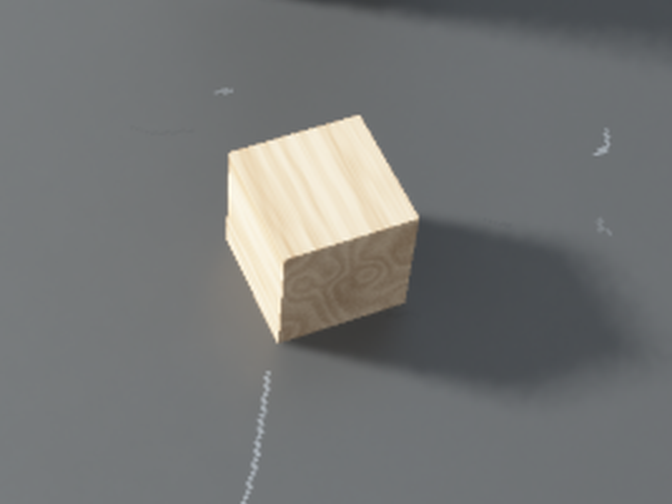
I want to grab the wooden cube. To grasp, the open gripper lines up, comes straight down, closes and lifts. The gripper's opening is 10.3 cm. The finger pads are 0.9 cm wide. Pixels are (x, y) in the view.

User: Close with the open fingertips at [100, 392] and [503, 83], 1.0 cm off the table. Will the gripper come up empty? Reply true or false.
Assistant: false
